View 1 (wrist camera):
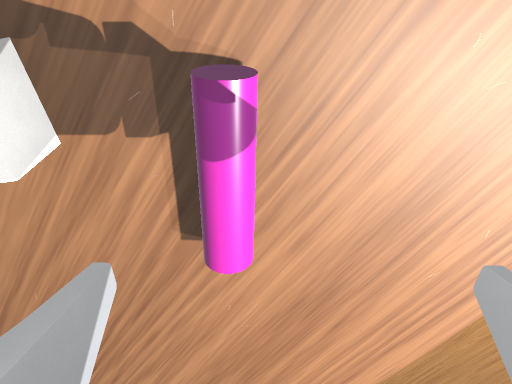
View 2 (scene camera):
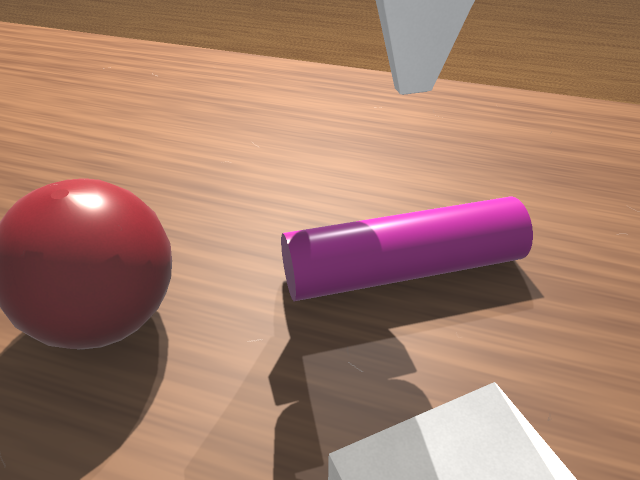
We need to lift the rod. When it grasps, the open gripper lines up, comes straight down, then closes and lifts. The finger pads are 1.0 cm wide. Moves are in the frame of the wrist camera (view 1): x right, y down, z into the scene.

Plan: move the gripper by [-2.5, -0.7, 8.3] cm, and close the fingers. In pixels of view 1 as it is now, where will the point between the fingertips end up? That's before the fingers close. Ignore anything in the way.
[228, 223]

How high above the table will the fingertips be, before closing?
2.9 cm

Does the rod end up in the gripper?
No.
